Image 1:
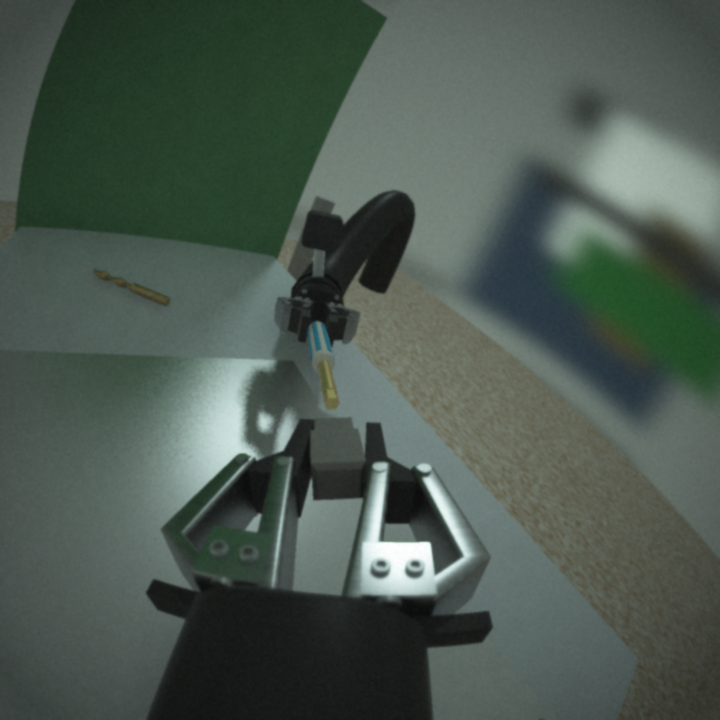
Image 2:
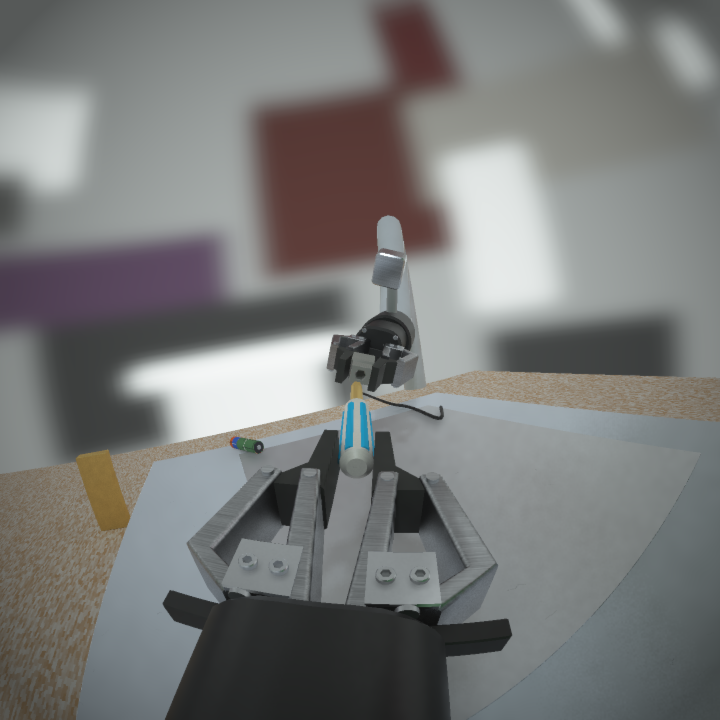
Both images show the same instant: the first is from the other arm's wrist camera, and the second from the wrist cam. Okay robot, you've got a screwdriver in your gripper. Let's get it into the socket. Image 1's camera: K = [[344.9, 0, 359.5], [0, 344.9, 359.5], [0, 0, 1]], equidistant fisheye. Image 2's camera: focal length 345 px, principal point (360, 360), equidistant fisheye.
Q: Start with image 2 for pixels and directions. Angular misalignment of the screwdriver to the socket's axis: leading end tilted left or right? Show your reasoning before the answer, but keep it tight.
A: Leading end at (356, 386)
50 mm back along its center line: (356, 410)
If it were straight, that would be at (350, 414)
The difference has a component of 4.9 px right
At about 1.69 px/mm, that's 4.9 / 1.69 = 2.9 mm
Its rear end leans asin(2.9 / 50) = 3° that way, so its leading end points left
So: left

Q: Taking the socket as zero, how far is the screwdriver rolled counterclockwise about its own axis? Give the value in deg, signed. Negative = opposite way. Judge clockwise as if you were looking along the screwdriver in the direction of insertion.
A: +2

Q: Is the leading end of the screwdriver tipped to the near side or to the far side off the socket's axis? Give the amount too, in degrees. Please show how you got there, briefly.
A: If it were straight, the screwdriver would be seen about 20° from end-on
It's seen about 16° from end-on
Its rear end leans 20 - 16 = 4° to the near side, so its leading end points to the far side
So: far side, 4 deg

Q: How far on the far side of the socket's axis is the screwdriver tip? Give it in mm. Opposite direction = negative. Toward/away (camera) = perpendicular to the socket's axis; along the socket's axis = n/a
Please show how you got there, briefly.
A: Image 2: leading end at (356, 386), socket at (360, 375)
Image 1: leading end at (332, 404), socket at (332, 431)
Let g be the gap along the axis, d the offset away from image 2's camera, and s the offset to the right in image 2
s ≈ -1.1 mm
In image 2 it looks 8.3 mm out along the axis: 0.32 g + 0.95 d + 0.01 s = 8.3
In image 1 it looks 14.1 mm out along the axis: 0.53 g - 0.84 d + 0.07 s = 14.1
Solving: g = 26.5 mm, d = -0.2 mm
So: -0.2
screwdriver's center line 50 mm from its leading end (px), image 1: (323, 363)
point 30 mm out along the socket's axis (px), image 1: (329, 401)
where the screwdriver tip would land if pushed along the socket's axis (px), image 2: (358, 374)
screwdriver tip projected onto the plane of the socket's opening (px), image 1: (335, 431)
